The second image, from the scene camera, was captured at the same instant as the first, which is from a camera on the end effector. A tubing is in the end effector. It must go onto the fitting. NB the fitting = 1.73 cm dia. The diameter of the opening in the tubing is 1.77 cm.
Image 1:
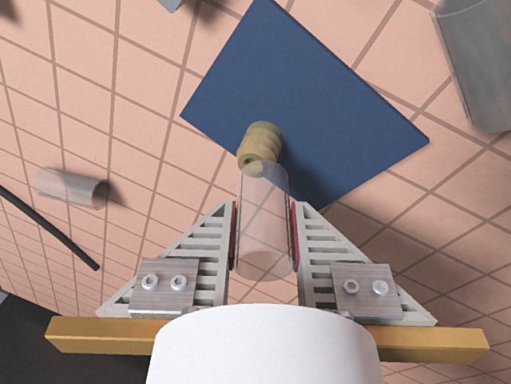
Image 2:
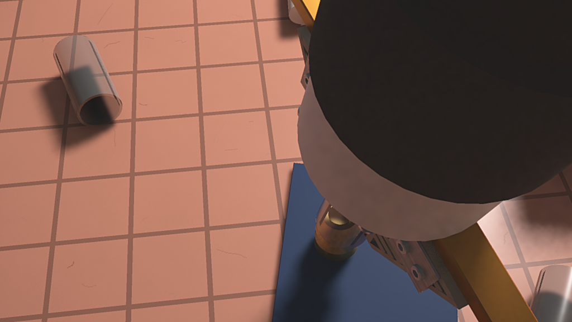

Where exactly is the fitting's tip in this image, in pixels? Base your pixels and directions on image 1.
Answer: [253, 166]
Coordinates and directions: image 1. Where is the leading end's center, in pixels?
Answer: [263, 178]
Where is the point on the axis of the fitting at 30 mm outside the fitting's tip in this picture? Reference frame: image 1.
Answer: [230, 220]
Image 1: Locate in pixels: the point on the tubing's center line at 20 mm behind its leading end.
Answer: [263, 215]
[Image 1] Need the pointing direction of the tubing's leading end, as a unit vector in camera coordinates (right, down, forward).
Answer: [0.03, -0.72, 0.69]
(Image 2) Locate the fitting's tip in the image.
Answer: [339, 214]
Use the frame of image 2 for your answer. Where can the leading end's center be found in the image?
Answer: [343, 222]
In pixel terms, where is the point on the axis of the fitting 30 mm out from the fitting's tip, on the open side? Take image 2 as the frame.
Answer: [346, 166]
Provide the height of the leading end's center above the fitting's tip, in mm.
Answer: 4
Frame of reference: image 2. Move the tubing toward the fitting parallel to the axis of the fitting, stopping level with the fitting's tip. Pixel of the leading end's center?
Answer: [342, 227]
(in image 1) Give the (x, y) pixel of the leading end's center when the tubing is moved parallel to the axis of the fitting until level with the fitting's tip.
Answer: [265, 171]
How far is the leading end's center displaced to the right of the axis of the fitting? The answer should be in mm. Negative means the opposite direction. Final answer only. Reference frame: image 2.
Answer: +2
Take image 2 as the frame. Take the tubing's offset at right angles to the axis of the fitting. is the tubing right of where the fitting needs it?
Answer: yes
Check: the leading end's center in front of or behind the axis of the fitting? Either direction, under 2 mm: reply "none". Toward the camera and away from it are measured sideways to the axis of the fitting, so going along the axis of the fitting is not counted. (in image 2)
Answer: In front
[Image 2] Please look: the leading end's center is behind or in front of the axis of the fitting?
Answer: In front
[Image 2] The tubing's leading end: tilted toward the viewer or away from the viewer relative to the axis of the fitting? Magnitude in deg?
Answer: 11.4° away
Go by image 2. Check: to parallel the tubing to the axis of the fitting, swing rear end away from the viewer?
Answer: Yes
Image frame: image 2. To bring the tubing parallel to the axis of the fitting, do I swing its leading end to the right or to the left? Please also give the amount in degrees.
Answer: 9.1° right
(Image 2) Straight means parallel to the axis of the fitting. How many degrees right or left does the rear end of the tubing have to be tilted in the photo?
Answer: 9.1° left.
